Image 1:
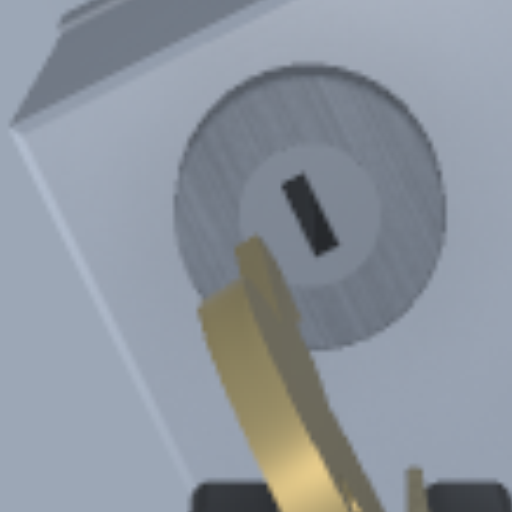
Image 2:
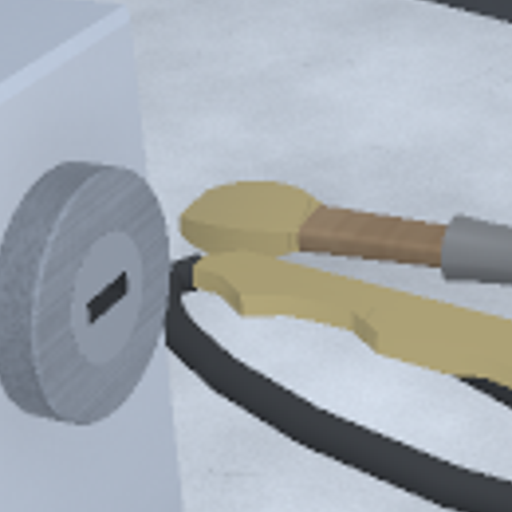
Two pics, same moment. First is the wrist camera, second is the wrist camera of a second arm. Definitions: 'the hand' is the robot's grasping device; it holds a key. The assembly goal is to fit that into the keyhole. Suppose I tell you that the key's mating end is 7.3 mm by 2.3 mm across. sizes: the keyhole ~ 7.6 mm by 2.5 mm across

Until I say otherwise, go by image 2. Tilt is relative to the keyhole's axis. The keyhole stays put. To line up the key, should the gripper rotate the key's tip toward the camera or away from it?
Rotate the tip 3° away from the camera.
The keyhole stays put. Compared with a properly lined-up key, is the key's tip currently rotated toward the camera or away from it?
The tip is rotated 3° toward the camera.
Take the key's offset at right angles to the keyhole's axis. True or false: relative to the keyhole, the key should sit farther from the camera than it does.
True
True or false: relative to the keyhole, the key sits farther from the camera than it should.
False
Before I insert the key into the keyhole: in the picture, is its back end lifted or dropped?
Dropped
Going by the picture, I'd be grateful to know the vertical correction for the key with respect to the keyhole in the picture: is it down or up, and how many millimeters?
Down, 4.0 mm
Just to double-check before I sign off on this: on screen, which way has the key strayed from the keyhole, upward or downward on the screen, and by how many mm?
Upward, 4.0 mm
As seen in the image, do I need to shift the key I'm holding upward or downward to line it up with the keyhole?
downward
